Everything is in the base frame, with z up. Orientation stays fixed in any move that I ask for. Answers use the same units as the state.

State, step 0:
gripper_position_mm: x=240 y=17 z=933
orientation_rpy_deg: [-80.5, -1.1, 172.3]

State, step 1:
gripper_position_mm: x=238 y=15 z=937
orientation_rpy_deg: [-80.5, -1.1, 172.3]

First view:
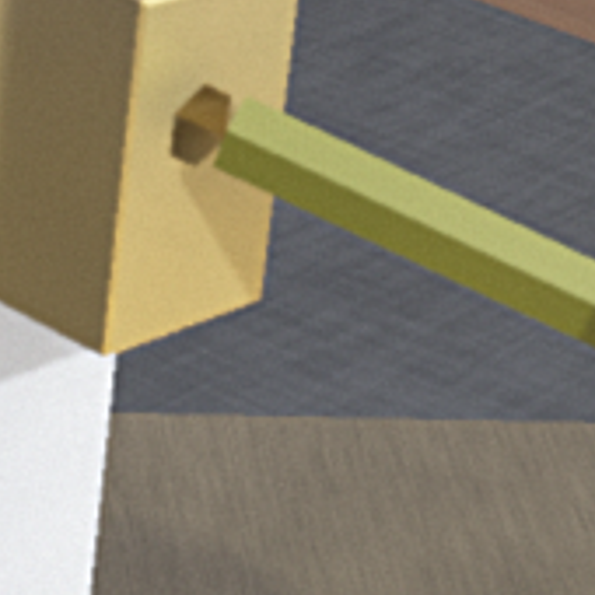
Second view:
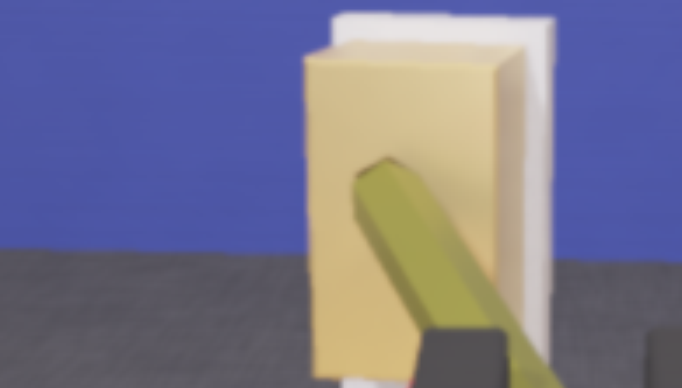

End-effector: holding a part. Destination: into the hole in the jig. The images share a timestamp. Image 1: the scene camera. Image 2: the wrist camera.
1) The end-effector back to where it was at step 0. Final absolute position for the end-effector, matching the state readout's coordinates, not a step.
x=240 y=17 z=933
